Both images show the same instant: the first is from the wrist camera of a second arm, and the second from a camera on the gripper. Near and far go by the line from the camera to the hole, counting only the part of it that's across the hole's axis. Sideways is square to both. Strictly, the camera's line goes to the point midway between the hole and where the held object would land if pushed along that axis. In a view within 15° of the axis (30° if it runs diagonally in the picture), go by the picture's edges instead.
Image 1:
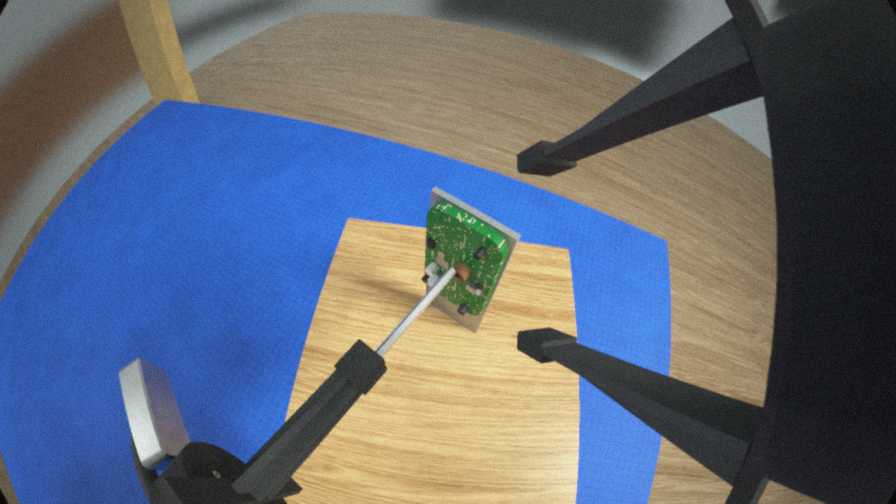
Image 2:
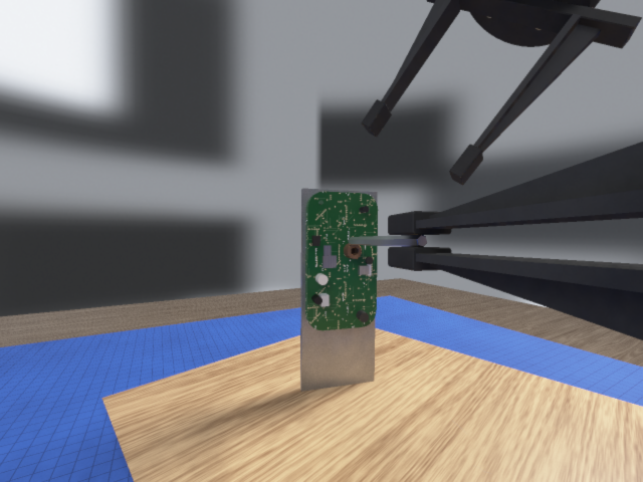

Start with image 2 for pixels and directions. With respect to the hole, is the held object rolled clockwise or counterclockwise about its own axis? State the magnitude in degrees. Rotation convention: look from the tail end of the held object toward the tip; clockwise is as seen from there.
Hard to tell from this view: probably between 9 degrees clockwise and 21 degrees counterclockwise. I'd look again from closer, or from another side.
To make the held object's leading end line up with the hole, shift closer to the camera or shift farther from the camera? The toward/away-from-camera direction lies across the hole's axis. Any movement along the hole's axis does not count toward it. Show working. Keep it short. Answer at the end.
Image 2: tip at (351, 240), hole at (354, 251)
Image 1: tip at (452, 270), hole at (457, 276)
Let g be the gap along the axis, d the offset away from image 2's camera, and s the offset downward in image 2
s ≈ -7.0 mm
In image 2 it looks -3.6 mm out along the axis: 0.38 g + 0.92 d + 0.04 s = -3.6
In image 1 it looks -1.2 mm out along the axis: 0.88 g - 0.05 d + 0.46 s = -1.2
Solving: g = 2.0 mm, d = -4.5 mm
=> Farther
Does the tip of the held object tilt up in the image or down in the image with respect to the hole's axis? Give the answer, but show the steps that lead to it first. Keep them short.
Tip at (351, 240)
50 mm back along its center line: (385, 240)
If it were straight, that would be at (385, 244)
The difference has a component of 3.1 px up in the image
At about 1.87 px/mm, that's 3.1 / 1.87 = 1.7 mm
Its tail end leans asin(1.7 / 50) = 2° that way, so its tip points down in the image
=> Down
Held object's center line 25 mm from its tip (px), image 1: (428, 297)
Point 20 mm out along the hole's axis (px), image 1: (439, 298)
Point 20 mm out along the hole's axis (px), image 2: (366, 253)
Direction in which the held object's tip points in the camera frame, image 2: [-0.27, 0.00, 0.96]
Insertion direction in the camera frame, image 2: [-0.27, -0.03, 0.96]
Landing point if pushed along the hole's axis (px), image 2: (350, 240)
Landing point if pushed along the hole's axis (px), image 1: (454, 267)
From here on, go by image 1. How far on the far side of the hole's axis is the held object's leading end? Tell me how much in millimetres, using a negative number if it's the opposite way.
-6.4
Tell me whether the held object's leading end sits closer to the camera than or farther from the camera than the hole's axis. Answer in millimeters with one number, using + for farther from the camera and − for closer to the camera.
-6.4
